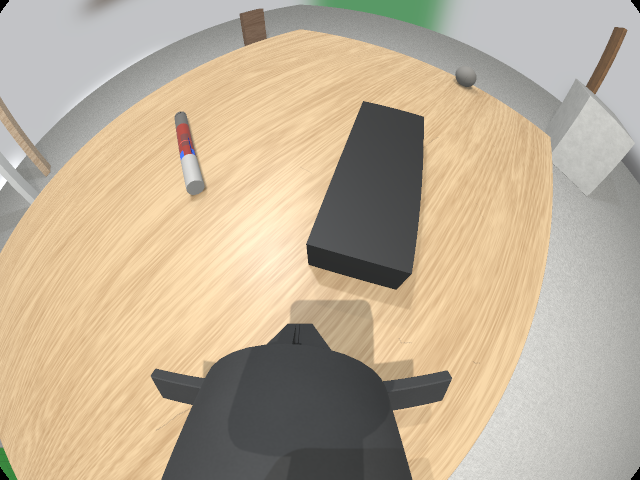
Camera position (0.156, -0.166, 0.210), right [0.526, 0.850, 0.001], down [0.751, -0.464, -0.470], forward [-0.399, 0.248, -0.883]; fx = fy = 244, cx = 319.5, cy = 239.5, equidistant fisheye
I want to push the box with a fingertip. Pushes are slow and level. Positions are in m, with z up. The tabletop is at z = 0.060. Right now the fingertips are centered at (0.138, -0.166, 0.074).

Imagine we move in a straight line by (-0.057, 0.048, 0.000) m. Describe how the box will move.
It slides, and turns clockwise by about 10° (seen from above).
